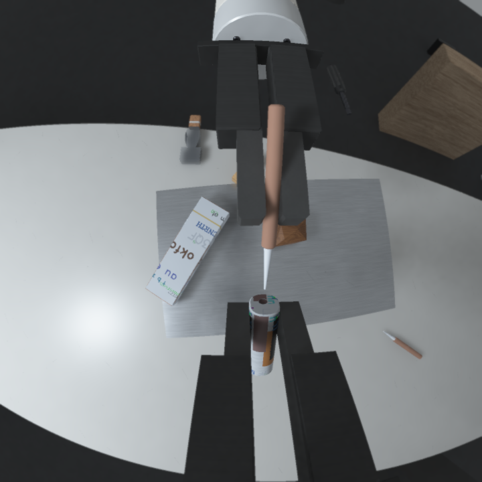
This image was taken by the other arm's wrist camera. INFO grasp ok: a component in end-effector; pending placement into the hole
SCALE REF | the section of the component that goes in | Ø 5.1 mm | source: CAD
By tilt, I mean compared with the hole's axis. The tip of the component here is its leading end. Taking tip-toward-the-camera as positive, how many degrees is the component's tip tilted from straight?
3 degrees
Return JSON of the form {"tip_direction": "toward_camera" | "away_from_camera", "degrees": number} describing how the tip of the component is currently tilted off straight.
{"tip_direction": "toward_camera", "degrees": 3}
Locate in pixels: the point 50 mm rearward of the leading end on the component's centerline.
(271, 206)
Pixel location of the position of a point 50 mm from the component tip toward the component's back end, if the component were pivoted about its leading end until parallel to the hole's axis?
(269, 207)
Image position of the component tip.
(265, 289)
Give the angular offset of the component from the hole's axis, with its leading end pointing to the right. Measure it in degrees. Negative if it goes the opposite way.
-1
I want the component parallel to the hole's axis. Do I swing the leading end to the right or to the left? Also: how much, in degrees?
Right, 1°
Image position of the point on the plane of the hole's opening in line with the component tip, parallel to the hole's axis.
(264, 303)
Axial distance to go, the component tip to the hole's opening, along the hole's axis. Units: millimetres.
11.1 mm
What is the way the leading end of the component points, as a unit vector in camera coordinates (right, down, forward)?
[-0.03, 0.92, 0.38]
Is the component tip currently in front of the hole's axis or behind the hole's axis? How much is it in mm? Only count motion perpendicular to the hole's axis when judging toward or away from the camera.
In front, 2.2 mm
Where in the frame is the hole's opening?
(263, 301)
